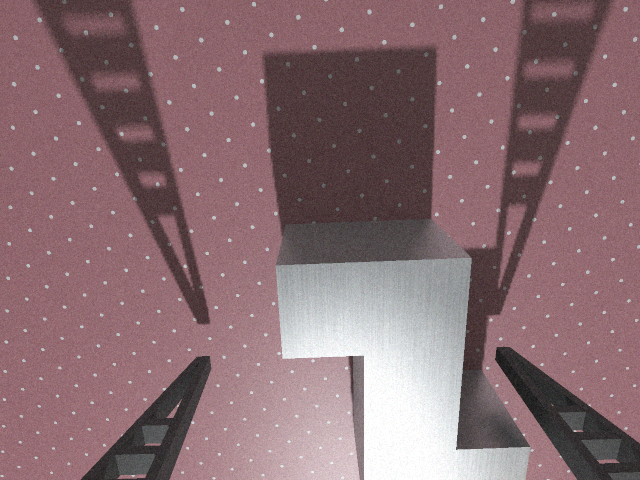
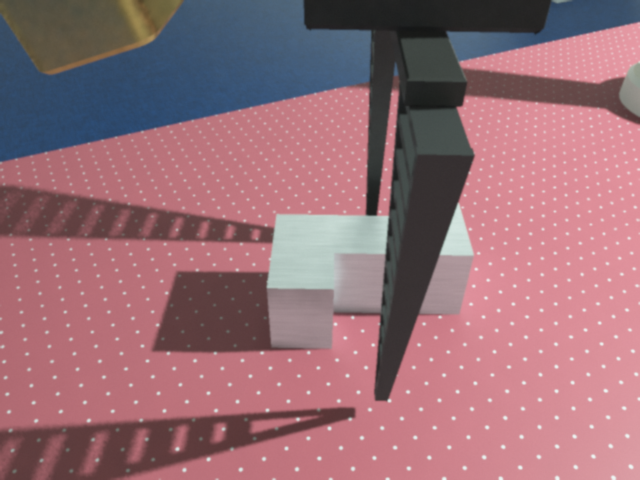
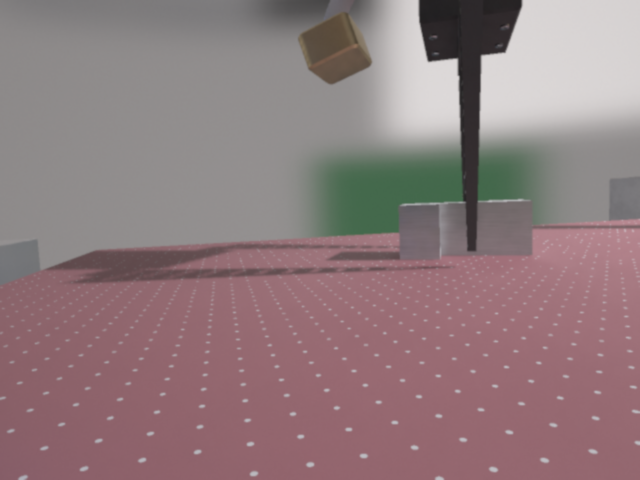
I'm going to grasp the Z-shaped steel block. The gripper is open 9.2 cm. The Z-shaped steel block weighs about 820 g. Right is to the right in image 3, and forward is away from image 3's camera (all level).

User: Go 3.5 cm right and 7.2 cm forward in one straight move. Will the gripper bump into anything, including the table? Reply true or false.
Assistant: true
